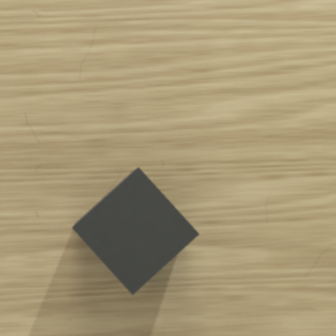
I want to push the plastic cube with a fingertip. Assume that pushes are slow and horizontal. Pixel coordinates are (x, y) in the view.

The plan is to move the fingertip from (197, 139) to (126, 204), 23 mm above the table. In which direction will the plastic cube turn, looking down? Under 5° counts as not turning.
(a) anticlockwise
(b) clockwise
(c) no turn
a
